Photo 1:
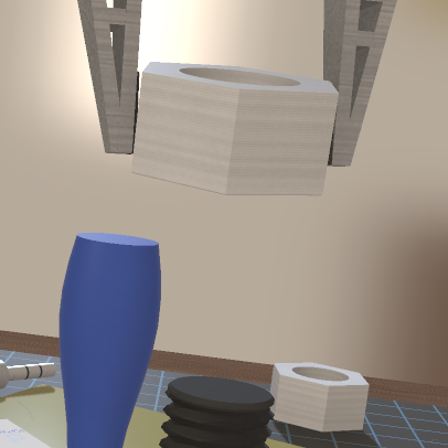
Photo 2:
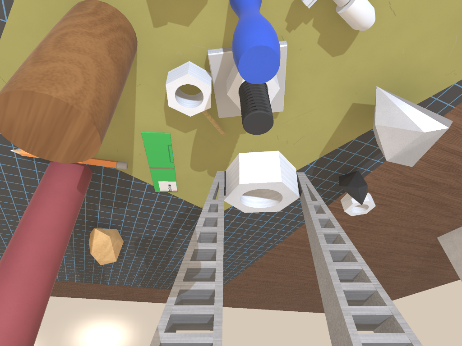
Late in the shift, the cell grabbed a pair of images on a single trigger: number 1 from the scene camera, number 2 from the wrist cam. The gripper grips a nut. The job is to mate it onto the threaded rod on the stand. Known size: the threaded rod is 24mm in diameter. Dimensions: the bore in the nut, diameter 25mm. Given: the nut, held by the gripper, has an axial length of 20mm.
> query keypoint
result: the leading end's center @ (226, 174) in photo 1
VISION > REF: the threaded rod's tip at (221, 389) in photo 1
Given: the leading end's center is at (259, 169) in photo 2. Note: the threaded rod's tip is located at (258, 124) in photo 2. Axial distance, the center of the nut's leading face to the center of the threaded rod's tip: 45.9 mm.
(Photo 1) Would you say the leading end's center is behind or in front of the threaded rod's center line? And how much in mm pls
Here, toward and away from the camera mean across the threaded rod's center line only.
0.6 mm behind
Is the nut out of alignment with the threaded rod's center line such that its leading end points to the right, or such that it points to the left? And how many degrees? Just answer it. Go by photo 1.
1° left
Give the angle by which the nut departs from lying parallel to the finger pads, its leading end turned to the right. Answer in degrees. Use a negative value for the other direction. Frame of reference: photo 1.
1
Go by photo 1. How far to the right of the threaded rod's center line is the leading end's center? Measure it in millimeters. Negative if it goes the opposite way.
-4.7
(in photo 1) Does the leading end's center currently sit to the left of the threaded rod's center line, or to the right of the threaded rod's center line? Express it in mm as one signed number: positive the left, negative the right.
4.7
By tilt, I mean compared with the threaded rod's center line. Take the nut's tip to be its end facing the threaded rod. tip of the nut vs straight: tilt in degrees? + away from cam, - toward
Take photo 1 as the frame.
+8°
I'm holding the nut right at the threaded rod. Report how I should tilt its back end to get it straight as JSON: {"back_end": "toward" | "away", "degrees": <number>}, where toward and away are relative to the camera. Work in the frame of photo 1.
{"back_end": "away", "degrees": 8}
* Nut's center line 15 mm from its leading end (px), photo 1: (236, 102)
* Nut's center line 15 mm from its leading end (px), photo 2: (260, 190)
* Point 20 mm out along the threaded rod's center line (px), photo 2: (261, 143)
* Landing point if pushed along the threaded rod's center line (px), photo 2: (253, 121)
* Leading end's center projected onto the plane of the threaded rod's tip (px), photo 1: (199, 385)
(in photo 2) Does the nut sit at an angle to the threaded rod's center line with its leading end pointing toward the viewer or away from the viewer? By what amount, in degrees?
7° toward
